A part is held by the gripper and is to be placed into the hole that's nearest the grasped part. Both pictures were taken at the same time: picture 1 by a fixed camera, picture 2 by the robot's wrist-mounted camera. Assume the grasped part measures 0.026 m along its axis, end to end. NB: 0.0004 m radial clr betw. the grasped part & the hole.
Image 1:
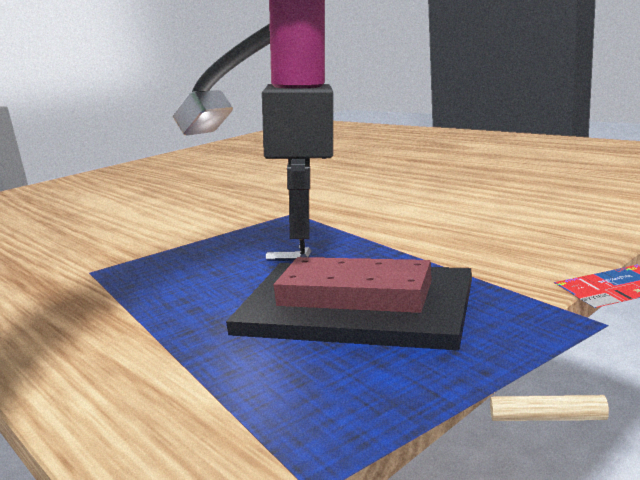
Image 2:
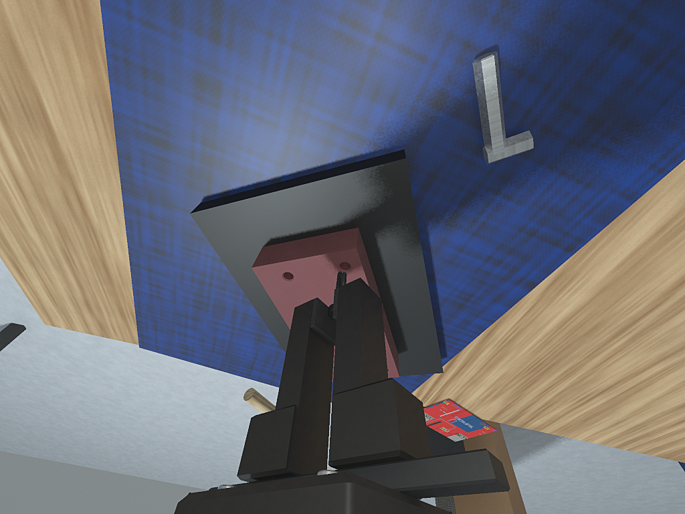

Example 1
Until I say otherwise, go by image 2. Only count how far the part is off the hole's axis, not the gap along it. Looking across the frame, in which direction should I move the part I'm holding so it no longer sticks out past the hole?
To the right.
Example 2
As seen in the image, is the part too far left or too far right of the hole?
Too far left
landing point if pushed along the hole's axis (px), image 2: [343, 265]
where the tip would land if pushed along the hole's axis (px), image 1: [303, 261]
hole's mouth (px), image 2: [344, 267]
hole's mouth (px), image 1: [305, 261]
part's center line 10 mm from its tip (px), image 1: [302, 242]
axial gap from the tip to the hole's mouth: 8 mm
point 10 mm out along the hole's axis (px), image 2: [343, 279]
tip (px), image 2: [342, 274]
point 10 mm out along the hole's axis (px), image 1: [303, 250]
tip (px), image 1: [302, 253]
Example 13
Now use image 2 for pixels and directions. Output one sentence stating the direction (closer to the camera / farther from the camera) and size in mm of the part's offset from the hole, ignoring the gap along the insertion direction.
The part is 1 mm closer to the camera.
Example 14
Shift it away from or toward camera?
Away
